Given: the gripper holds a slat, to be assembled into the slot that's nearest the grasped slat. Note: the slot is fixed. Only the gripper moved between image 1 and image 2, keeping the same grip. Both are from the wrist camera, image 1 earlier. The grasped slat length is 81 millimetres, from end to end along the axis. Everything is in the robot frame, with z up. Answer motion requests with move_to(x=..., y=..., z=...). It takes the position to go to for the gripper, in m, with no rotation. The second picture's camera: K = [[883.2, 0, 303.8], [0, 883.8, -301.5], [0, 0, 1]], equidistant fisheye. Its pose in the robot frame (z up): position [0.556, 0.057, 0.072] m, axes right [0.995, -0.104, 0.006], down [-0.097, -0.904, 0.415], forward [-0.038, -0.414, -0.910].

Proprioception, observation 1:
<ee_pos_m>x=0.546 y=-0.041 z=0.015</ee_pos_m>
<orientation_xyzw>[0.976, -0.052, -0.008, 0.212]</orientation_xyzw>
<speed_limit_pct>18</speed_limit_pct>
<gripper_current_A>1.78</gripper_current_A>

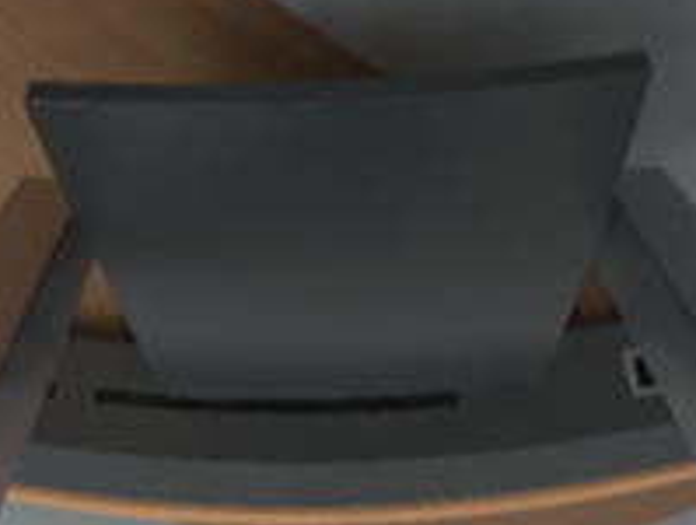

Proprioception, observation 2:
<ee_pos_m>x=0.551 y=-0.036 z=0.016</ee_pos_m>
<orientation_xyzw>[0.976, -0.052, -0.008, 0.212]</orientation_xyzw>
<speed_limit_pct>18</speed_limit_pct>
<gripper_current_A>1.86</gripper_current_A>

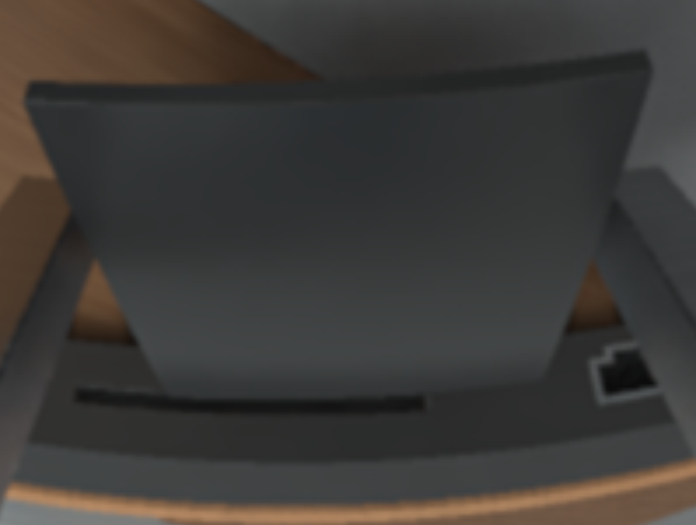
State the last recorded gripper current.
1.86 A

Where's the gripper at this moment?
x=0.551 y=-0.036 z=0.016

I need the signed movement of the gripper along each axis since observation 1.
x=0.005 y=0.005 z=0.001
